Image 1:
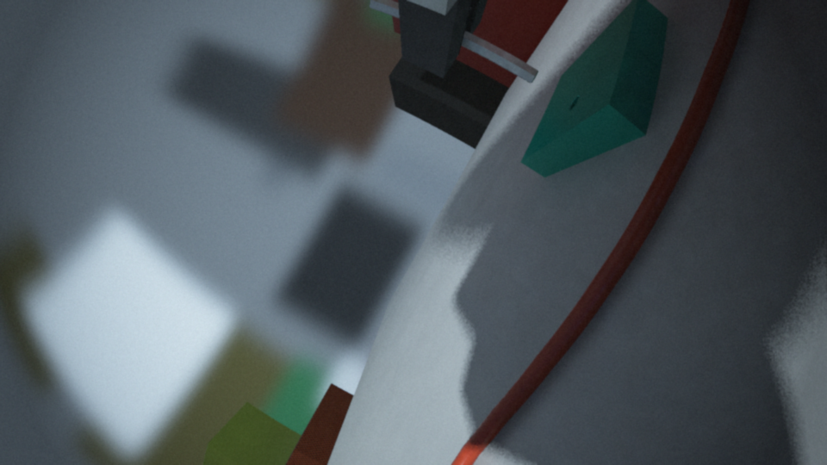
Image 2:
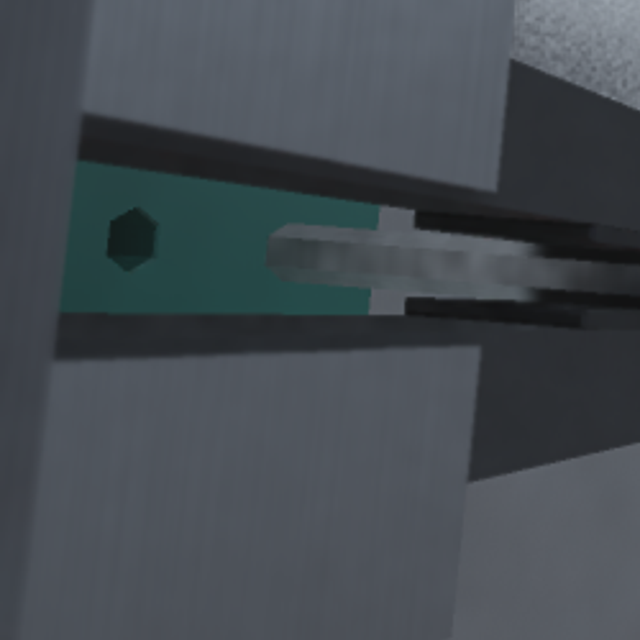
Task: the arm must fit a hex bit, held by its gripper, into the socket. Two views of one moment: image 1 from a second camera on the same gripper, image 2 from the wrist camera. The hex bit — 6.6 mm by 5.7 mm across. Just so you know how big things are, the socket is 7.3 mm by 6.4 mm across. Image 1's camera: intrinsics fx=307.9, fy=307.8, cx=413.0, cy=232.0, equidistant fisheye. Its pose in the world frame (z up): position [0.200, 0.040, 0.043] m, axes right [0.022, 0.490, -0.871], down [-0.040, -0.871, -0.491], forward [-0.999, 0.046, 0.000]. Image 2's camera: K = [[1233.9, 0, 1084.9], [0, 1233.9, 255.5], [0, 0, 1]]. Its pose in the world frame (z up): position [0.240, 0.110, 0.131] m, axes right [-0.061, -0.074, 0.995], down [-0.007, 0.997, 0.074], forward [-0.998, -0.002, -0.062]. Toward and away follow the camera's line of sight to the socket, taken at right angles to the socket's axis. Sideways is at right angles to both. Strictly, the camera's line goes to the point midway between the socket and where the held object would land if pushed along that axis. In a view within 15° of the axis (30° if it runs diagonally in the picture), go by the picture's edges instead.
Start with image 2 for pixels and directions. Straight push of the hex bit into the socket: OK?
Yes. It's lined up and straight, so push it straight in.
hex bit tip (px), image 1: (534, 77)
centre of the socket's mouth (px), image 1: (573, 102)
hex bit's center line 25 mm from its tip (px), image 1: (475, 44)
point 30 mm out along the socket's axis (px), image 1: (505, 60)
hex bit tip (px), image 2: (281, 251)
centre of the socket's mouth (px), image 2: (134, 240)
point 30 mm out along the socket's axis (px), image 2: (387, 259)
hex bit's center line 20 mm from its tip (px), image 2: (452, 265)
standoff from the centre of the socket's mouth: 17.6 mm
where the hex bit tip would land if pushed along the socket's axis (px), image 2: (134, 240)
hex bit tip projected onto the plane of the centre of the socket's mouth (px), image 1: (573, 103)
